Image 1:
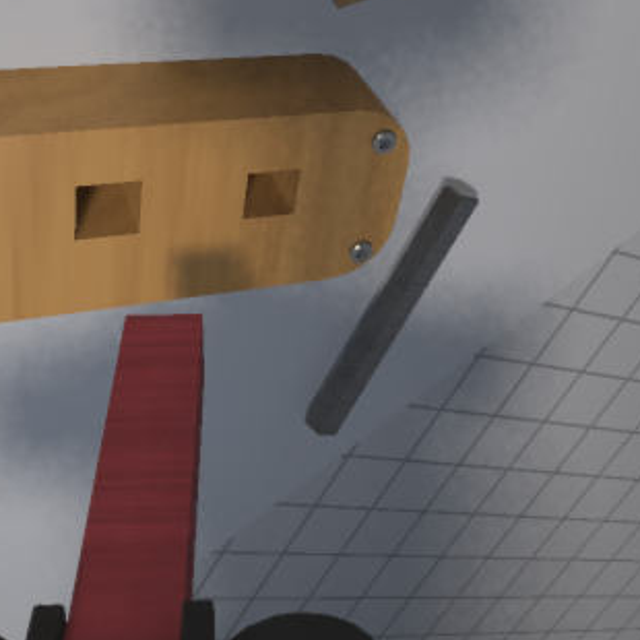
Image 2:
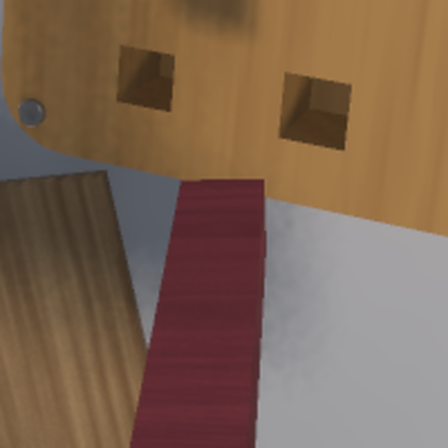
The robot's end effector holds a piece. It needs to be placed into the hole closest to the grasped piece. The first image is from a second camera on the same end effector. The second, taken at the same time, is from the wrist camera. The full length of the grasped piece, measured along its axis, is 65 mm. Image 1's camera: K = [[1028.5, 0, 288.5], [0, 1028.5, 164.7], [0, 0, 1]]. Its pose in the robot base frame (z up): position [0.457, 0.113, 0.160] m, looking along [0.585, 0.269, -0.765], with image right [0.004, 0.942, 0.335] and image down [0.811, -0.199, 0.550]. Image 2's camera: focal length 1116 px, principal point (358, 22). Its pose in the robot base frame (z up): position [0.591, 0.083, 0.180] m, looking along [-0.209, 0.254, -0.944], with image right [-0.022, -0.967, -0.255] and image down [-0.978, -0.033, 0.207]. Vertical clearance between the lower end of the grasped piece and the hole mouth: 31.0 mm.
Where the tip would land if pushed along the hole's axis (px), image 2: (309, 129)
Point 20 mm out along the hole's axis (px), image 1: (139, 302)
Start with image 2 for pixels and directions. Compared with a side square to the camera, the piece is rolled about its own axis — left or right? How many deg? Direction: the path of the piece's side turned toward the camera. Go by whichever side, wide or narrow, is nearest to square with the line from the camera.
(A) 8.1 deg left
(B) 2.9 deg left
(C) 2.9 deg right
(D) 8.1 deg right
A
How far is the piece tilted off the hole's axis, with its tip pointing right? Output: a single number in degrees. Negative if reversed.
-16.9
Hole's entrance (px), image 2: (314, 111)
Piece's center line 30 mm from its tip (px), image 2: (200, 416)
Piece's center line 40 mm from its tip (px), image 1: (133, 622)
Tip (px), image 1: (165, 346)
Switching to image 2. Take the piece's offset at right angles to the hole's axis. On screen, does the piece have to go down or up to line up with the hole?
Up
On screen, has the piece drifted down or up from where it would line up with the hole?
Down
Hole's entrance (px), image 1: (108, 210)
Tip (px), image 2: (224, 214)
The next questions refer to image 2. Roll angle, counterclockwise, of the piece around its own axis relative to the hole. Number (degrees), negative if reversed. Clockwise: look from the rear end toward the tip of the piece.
5.0
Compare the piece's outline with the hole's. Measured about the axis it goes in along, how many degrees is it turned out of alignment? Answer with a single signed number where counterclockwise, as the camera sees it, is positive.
+5.0 degrees
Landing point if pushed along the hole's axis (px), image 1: (112, 195)
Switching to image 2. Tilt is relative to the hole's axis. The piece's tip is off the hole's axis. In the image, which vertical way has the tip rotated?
Up
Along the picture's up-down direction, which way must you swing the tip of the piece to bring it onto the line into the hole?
Downward
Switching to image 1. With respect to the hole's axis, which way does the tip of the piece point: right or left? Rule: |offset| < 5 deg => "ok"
Right
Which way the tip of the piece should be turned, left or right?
It should be turned to the left.
